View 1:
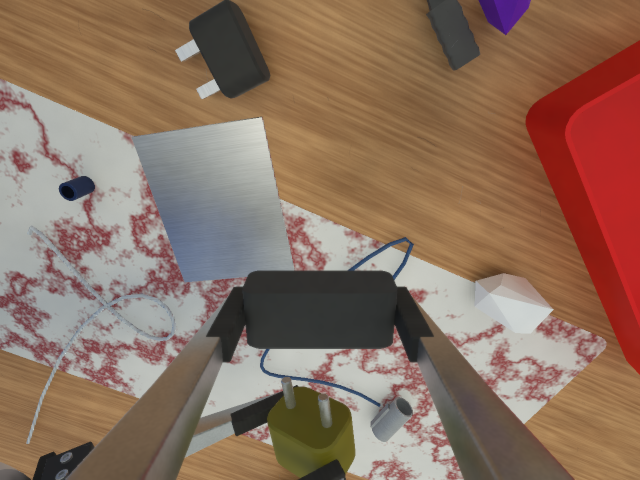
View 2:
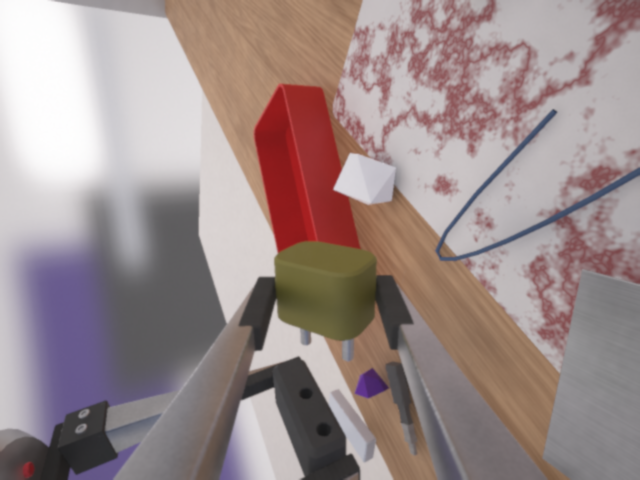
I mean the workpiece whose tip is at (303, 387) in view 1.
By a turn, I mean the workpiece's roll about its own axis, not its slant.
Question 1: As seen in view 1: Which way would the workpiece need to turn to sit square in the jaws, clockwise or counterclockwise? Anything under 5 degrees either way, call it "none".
clockwise
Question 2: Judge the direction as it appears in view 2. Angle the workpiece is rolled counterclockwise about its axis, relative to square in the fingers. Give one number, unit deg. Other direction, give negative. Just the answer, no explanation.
-31
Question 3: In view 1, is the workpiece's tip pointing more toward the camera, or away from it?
toward
